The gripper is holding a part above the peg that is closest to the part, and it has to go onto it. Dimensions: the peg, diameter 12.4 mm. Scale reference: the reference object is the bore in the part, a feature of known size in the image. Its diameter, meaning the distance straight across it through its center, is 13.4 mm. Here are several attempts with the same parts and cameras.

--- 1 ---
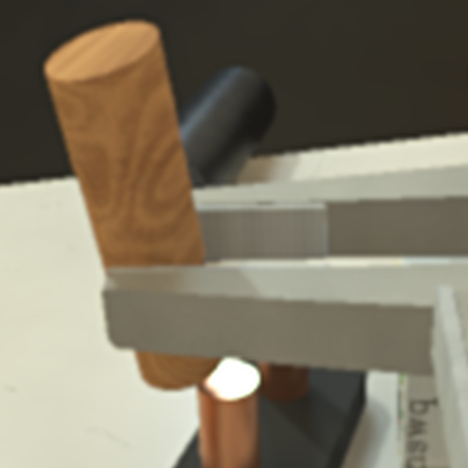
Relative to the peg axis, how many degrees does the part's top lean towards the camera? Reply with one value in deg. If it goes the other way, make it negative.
5
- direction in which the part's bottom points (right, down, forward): [0.09, 0.83, 0.55]
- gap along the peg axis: 3.9 mm

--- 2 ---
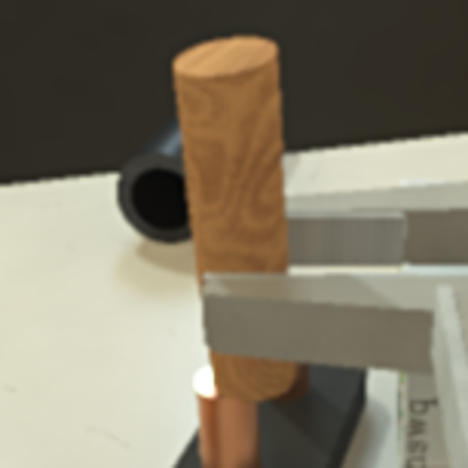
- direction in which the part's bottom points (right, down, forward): [0.02, 0.89, 0.46]
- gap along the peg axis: 0.4 mm

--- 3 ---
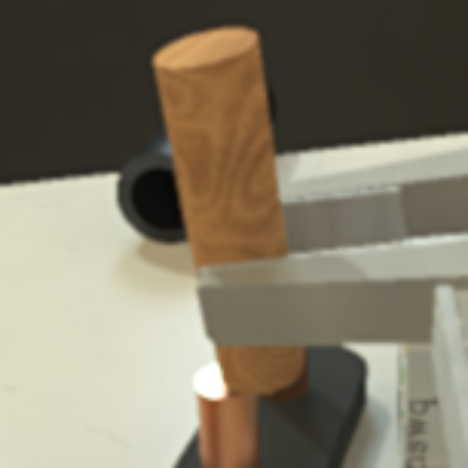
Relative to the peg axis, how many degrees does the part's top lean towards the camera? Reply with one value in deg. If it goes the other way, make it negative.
-1
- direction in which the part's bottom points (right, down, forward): [0.10, 0.88, 0.46]
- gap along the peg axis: 2.2 mm

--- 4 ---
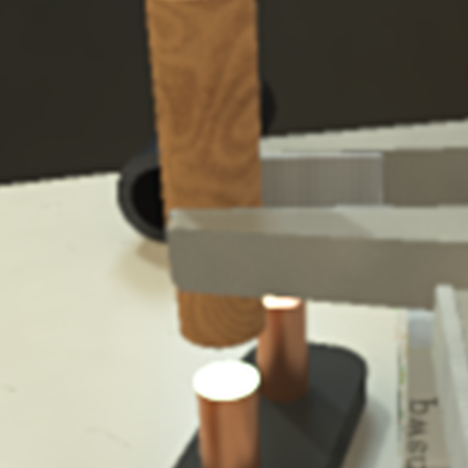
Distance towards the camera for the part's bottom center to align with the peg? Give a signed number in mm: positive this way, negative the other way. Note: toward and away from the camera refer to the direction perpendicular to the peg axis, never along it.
0.0
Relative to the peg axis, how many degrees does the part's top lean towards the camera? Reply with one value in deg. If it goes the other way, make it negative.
0
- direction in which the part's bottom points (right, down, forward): [-0.01, 0.89, 0.46]
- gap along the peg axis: 12.3 mm
